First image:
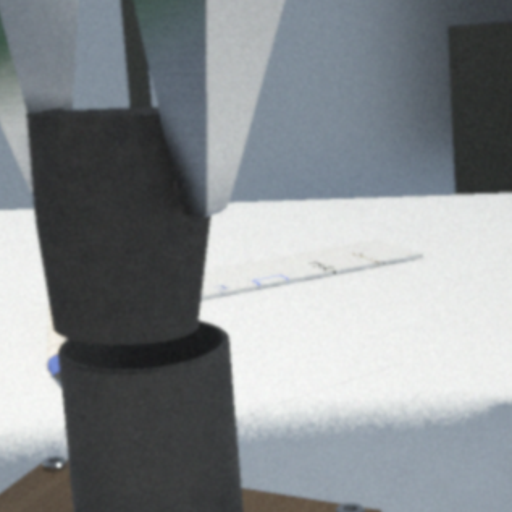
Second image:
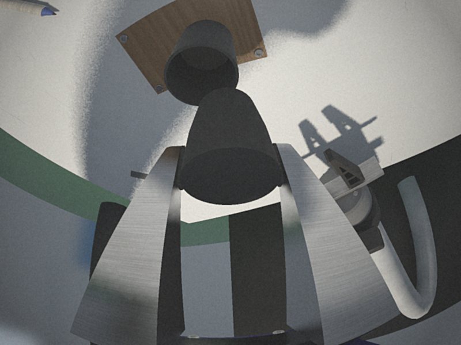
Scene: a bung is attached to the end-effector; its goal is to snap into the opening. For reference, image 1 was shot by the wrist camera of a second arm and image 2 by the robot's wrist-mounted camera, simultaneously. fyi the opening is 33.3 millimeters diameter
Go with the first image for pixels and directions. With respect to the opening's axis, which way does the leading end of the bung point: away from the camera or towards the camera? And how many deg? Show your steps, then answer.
If it were straight, the bung would be seen about 73° from end-on
It's seen about 76° from end-on
Its back end leans 76 - 73 = 3° away from the camera, so its leading end points towards the camera
Answer: 3° towards
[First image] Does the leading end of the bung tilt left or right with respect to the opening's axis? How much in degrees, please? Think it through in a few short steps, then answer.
Leading end at [125, 325]
30 mm back along its center line: [121, 167]
If it were straight, that would be at [111, 168]
The difference has a component of 10.5 px right
At about 5.38 px/mm, that's 10.5 / 5.38 = 2.0 mm
Its back end leans asin(2.0 / 30) = 4° that way, so its leading end points left
Answer: 4° left
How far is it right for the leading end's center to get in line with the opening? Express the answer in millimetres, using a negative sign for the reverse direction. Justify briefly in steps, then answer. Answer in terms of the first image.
Leading end at [125, 325], opening at [143, 342]
Gap along the axis ≈ 9.4 mm
Pushed straight in, it lands at [129, 373]
Its miss has a component of 16.0 px left
Scale that way ≈ 5.02 px/mm
Offset = 16.0 / 5.02 = 3.2 mm
Answer: 3.2
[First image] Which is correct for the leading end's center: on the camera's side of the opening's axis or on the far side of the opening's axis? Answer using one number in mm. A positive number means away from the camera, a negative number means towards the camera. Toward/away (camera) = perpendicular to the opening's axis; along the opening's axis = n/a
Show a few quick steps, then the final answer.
The first image: leading end at [125, 325], opening at [143, 342]
The second image: leading end at [226, 112], opening at [200, 78]
Let g be the gap along the axis, d the offset away from the first image's camera, and s the offset to the right in the first image
s ≈ -3.2 mm
In the first image it looks 3.4 mm out along the axis: 0.95 g + 0.31 d = 3.4
In the second image it looks 14.5 mm across the axis (right is positive): -0.88 d + 0.48 s = 14.5
Solving: g = 9.5 mm, d = -18.2 mm
Answer: -18.2
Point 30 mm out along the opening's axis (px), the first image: [130, 200]
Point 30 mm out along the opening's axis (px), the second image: [195, 120]
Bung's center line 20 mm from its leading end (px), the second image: [228, 140]
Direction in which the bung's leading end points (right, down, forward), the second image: [-0.05, -0.80, 0.60]
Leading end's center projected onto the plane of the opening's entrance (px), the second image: [226, 100]
